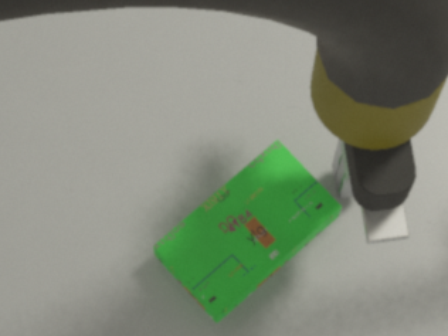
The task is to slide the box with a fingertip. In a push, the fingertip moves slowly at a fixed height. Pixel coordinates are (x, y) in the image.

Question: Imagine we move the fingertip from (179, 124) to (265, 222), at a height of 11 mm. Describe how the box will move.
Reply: It slides, and turns clockwise by about 30° (seen from above).
